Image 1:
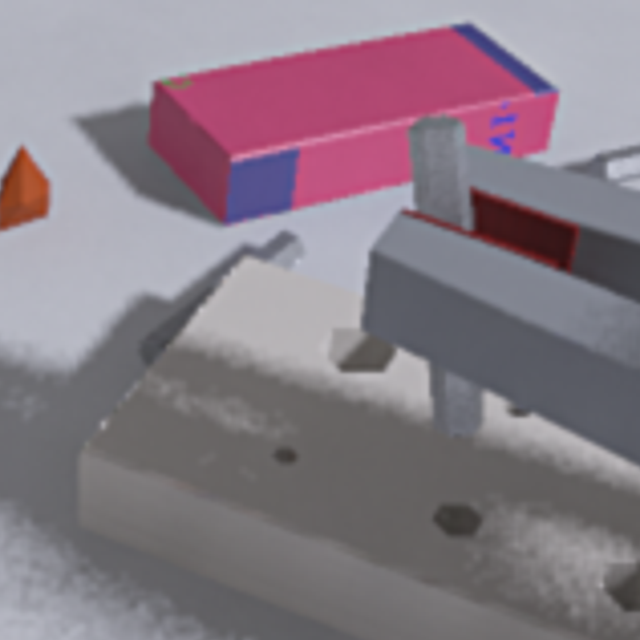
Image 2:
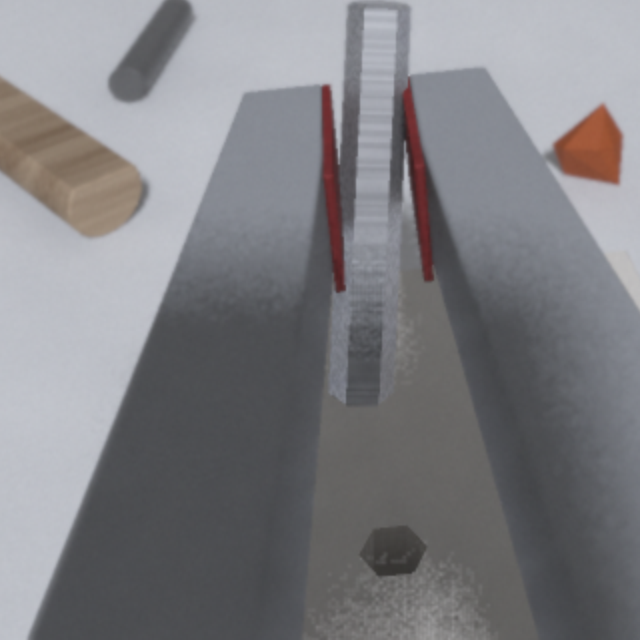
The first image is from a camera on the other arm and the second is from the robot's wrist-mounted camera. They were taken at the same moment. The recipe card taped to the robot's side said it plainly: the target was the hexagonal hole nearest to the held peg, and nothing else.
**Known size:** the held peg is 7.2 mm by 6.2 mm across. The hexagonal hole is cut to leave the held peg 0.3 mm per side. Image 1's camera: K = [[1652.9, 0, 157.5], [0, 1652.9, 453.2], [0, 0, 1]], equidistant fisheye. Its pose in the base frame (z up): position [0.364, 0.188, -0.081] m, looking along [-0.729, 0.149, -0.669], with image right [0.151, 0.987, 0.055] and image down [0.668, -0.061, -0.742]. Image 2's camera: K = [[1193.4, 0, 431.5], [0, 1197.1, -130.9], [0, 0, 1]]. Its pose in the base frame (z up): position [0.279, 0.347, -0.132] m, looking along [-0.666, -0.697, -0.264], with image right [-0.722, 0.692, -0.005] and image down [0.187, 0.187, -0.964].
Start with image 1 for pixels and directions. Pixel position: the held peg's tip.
(459, 426)

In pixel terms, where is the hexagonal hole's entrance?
(457, 519)

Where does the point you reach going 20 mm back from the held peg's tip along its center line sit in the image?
(449, 291)

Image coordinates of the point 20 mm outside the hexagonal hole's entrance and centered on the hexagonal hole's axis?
(483, 413)

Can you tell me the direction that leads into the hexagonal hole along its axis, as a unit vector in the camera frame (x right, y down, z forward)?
[-0.05, 0.74, 0.67]

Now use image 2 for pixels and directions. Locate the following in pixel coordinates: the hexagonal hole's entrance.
(393, 550)

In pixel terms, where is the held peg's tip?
(361, 396)

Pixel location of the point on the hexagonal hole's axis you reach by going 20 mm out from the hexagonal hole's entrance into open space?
(390, 399)

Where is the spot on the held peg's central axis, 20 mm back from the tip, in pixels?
(369, 213)

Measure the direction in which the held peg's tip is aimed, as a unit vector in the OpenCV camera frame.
[-0.05, 1.00, -0.02]

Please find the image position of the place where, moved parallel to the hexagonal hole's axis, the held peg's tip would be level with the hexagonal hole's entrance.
(364, 537)

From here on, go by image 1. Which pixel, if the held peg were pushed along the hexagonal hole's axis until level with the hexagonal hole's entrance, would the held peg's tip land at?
(435, 526)

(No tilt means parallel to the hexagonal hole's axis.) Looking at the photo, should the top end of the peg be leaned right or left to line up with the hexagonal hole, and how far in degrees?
Right, 15°

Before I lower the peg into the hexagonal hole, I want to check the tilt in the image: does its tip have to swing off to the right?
No

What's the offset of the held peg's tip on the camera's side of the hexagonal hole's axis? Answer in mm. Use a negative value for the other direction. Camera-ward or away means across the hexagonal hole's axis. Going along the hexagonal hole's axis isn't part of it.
+3

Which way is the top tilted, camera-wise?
Away from the camera.

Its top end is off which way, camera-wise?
Away from the camera.

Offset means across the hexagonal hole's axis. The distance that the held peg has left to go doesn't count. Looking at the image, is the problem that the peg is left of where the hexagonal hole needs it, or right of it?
It's left of it.
